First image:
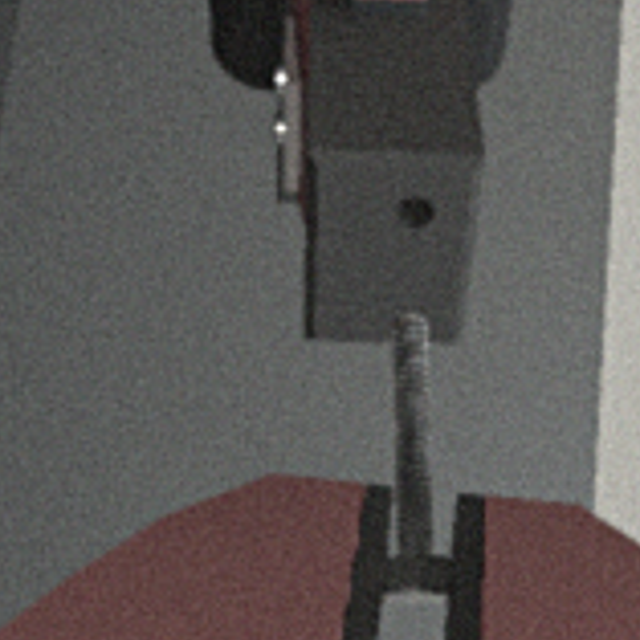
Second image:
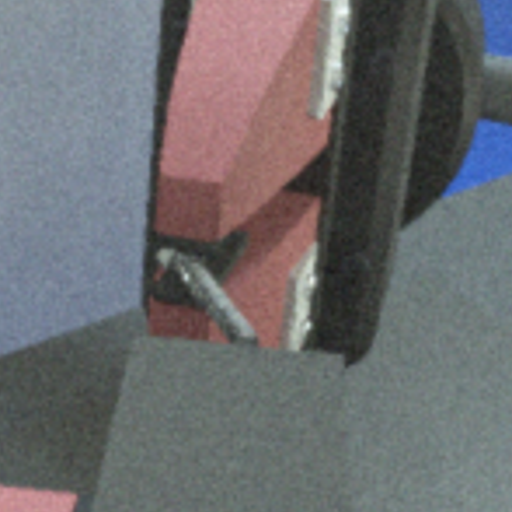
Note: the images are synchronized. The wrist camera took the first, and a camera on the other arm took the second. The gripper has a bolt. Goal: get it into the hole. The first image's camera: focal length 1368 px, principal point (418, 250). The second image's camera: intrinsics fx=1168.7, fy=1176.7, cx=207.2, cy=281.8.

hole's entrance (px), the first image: (415, 212)
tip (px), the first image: (408, 321)
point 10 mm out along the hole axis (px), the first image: (420, 295)
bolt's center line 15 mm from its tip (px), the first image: (414, 511)
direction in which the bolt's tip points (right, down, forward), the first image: [-0.03, -0.92, 0.38]
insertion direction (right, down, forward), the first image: [-0.05, -0.65, 0.76]
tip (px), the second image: (247, 345)
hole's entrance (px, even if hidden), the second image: (284, 388)
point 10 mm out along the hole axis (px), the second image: (286, 337)
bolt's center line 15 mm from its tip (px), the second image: (196, 277)
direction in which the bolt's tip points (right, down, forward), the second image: [0.39, 0.49, -0.78]
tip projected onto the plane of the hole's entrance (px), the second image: (244, 389)
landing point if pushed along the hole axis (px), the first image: (404, 251)

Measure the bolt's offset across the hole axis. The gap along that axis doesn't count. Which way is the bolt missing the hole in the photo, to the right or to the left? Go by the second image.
It's missing it to the left.

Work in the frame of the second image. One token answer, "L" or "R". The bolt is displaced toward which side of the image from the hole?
L

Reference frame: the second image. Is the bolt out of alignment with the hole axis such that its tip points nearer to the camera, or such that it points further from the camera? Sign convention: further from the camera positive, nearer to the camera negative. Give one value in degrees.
3

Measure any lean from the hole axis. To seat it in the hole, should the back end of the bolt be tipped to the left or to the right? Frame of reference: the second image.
right

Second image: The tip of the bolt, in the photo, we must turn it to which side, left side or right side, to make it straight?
left
